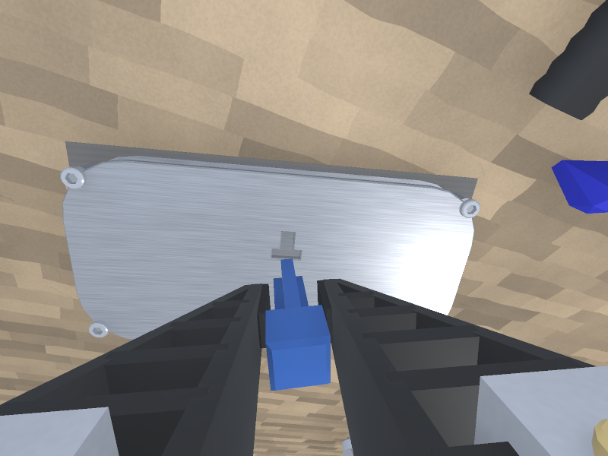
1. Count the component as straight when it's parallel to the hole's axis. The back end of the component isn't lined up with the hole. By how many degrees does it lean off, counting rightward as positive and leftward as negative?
+2°
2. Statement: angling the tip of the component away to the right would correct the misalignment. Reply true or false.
true
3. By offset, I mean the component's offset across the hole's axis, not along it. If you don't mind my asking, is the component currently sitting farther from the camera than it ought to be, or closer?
farther
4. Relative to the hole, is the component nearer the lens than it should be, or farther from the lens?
Farther
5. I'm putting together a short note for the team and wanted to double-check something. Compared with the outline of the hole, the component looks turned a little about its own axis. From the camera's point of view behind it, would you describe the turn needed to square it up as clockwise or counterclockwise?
Clockwise
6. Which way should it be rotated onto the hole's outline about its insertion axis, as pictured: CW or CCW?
CW
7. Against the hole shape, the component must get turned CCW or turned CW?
CW
